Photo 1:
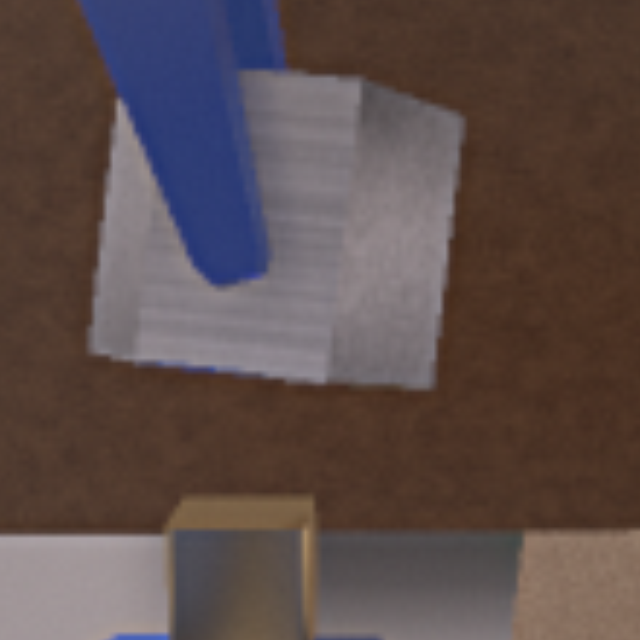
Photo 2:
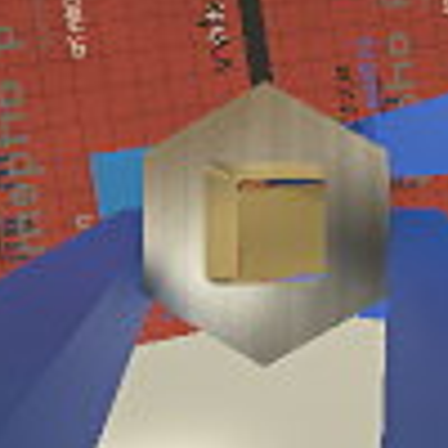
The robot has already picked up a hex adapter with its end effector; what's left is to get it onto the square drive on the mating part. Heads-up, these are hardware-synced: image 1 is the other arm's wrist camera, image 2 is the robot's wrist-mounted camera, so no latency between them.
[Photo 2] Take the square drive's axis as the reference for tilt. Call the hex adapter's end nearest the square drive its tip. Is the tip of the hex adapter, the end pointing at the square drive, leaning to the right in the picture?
Yes

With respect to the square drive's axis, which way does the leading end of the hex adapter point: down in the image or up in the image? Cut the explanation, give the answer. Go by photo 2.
Down

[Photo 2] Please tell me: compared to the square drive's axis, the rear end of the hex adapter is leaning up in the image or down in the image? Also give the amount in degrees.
Up, 6 degrees

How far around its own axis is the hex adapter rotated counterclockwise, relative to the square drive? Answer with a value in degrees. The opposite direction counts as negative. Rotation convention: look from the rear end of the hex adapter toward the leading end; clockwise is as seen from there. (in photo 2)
-4

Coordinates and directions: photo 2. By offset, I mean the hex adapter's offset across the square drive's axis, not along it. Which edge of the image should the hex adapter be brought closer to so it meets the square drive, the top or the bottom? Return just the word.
bottom

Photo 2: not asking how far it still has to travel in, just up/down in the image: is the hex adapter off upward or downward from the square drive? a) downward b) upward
b

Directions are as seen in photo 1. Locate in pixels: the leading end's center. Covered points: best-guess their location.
(256, 370)

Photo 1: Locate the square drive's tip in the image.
(242, 512)

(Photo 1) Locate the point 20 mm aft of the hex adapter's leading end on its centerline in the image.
(282, 147)

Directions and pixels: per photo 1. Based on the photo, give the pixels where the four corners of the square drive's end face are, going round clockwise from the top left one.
(184, 496), (316, 496), (307, 529), (162, 529)

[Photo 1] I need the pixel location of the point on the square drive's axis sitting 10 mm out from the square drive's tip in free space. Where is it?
(239, 404)

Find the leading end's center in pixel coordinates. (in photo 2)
(287, 229)

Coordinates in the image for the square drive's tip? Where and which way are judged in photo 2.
(282, 233)

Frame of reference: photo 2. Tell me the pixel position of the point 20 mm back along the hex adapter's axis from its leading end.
(268, 224)

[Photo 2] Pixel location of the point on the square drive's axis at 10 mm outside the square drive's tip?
(283, 239)

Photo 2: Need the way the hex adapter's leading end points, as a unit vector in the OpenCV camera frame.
[0.00, 0.11, 0.99]

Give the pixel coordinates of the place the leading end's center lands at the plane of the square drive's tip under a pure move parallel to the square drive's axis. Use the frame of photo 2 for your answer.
(285, 220)

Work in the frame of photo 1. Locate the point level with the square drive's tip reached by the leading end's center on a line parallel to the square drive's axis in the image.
(260, 513)

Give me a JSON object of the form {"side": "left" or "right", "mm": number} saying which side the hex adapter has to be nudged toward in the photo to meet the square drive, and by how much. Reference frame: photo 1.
{"side": "left", "mm": 1.6}

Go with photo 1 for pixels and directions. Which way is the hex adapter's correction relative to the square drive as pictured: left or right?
Left
